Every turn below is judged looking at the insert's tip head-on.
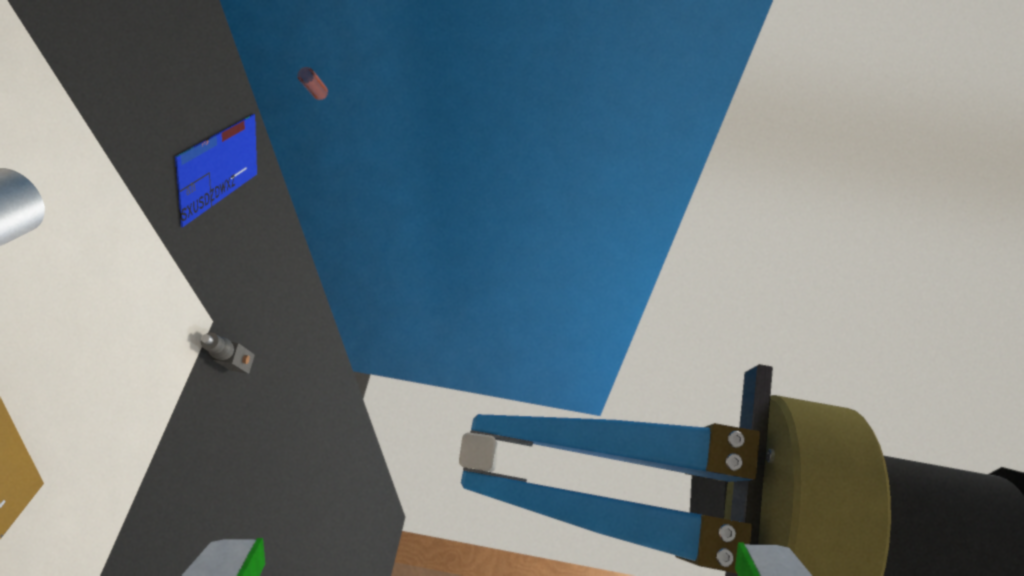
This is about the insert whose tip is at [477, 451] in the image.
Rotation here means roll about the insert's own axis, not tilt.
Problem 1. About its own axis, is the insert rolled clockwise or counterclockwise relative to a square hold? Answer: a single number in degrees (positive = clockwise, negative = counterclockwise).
-3
